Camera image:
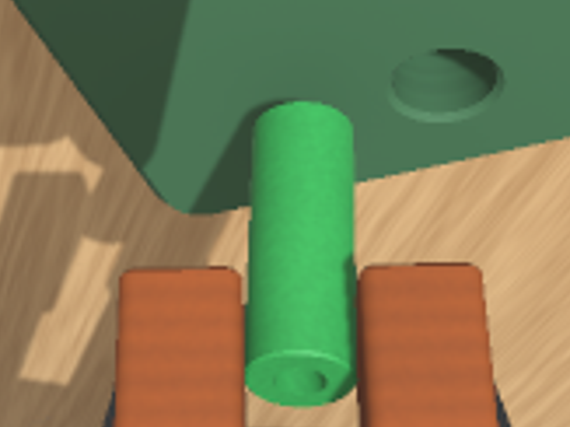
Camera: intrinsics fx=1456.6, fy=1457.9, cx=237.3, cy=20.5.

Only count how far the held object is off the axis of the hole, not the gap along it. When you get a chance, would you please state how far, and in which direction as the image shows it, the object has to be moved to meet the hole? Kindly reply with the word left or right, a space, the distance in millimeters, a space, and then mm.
right 13 mm
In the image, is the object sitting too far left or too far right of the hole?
Left
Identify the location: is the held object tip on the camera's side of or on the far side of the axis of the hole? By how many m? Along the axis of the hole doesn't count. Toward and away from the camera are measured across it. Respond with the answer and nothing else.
0.001 m to the far side
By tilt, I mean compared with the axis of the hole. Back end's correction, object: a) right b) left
a
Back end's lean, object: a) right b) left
b
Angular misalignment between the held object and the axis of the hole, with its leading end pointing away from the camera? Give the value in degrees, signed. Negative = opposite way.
1
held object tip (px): [303, 133]
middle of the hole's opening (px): [445, 86]
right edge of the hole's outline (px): [497, 82]
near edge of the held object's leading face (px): [298, 102]
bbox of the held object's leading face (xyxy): [253, 102, 353, 163]
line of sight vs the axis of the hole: 52°
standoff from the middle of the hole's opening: 0.004 m
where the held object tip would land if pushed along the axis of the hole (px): [301, 101]
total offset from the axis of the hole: 0.013 m
